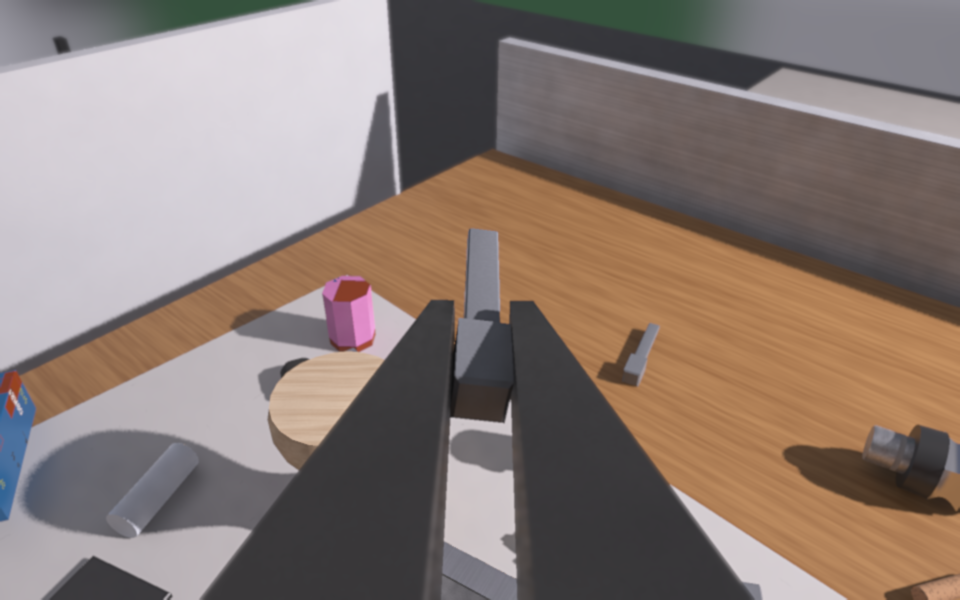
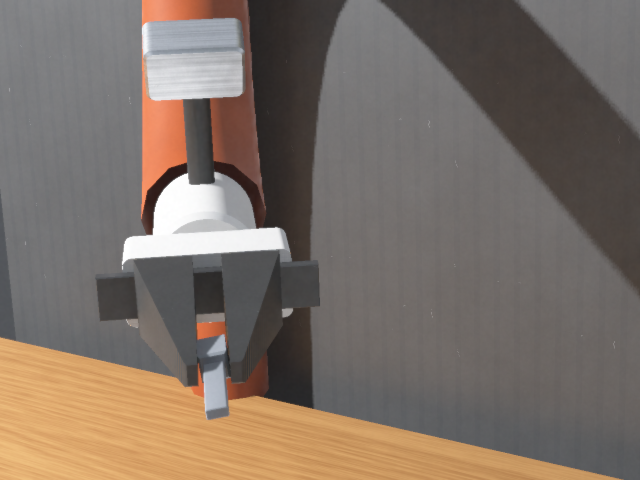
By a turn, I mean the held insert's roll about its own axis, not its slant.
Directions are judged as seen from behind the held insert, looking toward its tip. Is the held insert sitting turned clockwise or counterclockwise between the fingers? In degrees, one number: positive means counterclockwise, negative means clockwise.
-8

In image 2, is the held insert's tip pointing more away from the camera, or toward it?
Toward

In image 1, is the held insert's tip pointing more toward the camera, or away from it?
Away

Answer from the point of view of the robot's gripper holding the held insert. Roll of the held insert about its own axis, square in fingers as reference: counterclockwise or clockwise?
Clockwise
